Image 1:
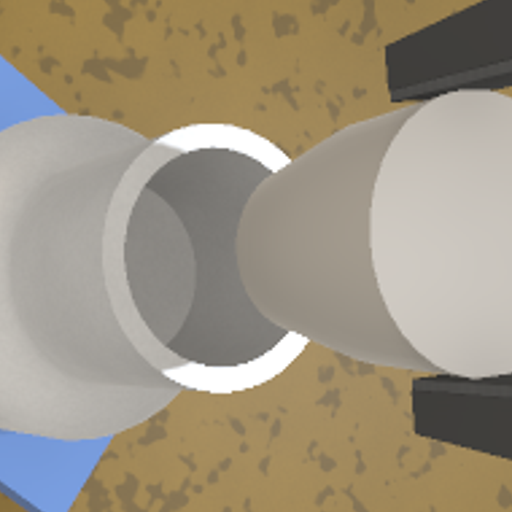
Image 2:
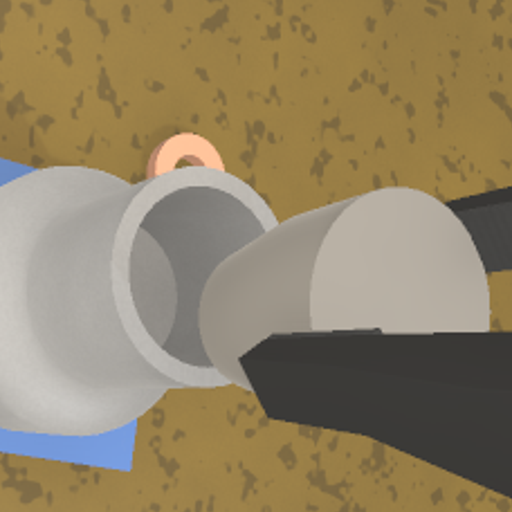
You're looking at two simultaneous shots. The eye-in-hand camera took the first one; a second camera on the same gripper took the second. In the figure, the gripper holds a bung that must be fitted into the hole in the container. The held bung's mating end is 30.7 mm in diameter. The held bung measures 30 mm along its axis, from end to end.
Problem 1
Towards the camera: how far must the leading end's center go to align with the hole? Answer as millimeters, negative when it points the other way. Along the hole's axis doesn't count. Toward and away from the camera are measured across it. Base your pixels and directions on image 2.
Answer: 3.4
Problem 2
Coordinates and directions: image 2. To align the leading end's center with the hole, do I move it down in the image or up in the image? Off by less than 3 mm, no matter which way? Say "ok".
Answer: up
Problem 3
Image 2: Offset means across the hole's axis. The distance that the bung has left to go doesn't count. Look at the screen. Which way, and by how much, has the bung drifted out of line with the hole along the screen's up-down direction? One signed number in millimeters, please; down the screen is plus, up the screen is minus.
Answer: +8.3 mm
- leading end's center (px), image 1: (305, 249)
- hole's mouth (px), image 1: (221, 257)
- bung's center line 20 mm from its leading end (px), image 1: (415, 239)
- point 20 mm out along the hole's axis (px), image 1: (315, 244)
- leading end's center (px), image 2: (256, 319)
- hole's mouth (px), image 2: (206, 276)
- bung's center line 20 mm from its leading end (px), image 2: (348, 312)
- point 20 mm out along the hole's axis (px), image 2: (289, 260)
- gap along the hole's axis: 7.0 mm
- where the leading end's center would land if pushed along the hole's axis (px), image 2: (229, 322)
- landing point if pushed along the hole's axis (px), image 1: (273, 253)
